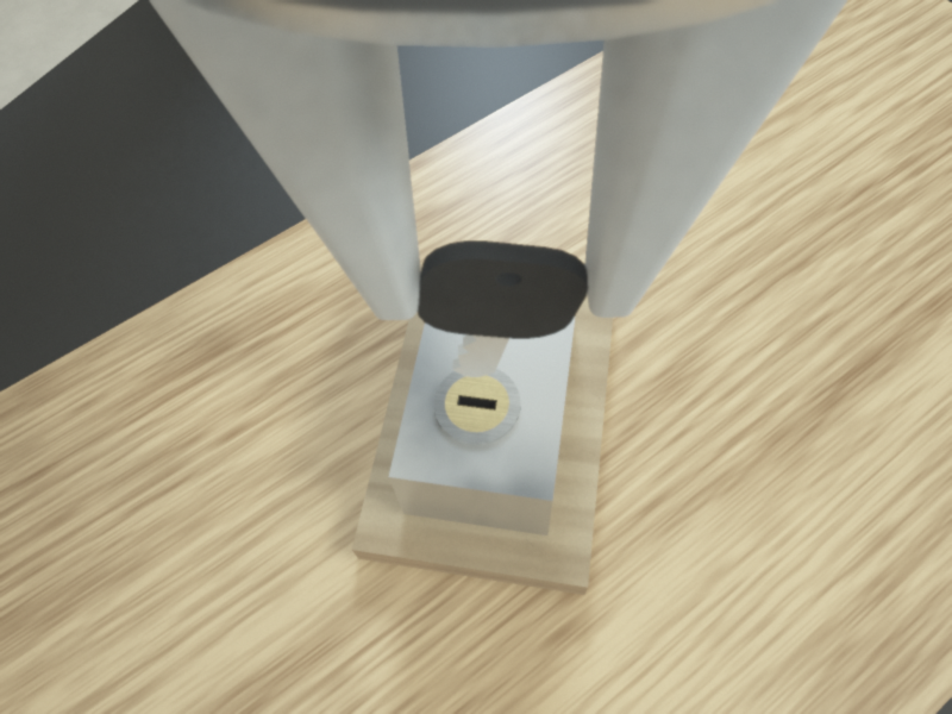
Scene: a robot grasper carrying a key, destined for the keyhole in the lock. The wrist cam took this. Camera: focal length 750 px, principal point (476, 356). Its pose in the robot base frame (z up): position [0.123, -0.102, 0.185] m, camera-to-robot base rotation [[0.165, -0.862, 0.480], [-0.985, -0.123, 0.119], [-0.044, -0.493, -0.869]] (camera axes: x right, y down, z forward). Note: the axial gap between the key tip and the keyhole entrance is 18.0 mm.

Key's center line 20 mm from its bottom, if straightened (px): (466, 318)
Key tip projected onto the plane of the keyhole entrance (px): (475, 410)
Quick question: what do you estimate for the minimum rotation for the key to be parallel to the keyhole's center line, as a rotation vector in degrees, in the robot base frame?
[-12, 4, 0]
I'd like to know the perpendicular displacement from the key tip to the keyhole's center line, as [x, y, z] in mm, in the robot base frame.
[2.0, 0.0, 0.0]
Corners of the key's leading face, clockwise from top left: (465, 366), (477, 367), (477, 377), (465, 376)
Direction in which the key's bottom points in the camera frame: [-0.14, 0.39, 0.91]
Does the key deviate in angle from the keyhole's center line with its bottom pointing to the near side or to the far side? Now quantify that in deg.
Far side, 7.3 degrees
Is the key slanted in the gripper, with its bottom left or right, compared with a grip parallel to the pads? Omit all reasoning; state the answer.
Left
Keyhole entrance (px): (477, 402)
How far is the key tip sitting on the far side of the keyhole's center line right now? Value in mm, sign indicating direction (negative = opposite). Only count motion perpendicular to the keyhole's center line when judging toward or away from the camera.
-2
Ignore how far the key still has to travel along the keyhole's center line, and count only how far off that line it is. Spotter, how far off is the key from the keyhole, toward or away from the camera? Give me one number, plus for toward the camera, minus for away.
+2 mm
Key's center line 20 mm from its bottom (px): (486, 329)
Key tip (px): (471, 372)
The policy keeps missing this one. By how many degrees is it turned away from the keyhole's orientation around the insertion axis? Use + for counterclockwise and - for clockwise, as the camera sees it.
8.3°
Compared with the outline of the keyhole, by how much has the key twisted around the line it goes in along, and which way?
Anticlockwise, 8.3°.
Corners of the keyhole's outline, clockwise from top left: (458, 395), (497, 400), (495, 410), (456, 405)
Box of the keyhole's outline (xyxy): [456, 395, 497, 410]
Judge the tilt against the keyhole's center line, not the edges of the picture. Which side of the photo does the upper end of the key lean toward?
The right.
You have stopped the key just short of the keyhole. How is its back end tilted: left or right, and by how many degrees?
Right, 10.0°
